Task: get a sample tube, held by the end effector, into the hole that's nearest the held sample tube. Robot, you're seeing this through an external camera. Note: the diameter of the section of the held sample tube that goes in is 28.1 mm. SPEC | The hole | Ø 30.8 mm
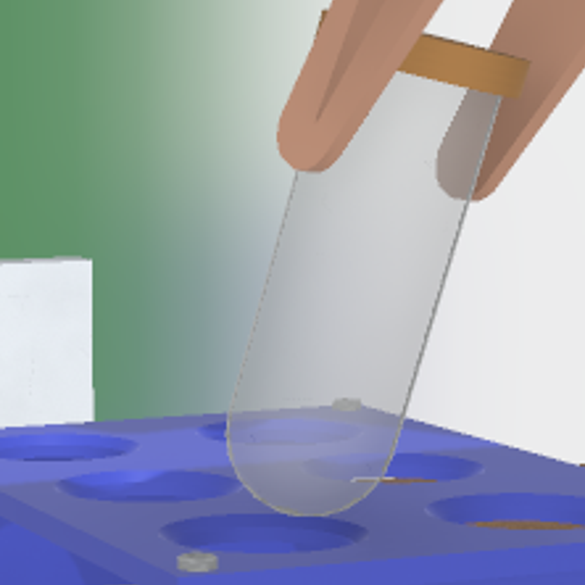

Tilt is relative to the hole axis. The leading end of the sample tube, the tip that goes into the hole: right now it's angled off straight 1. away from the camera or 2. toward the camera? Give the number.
1
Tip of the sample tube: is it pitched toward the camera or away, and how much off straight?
Away, 2°
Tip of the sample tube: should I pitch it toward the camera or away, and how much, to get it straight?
Toward, 2°
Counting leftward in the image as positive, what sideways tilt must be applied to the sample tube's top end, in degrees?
15°
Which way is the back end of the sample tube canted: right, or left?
It's canted right.
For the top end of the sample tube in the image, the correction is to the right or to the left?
left
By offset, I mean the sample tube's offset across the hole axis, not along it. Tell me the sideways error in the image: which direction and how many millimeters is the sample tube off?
Right, 4 mm
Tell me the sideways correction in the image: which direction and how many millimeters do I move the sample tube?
Left, 4 mm
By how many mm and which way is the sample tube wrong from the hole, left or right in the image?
4 mm right
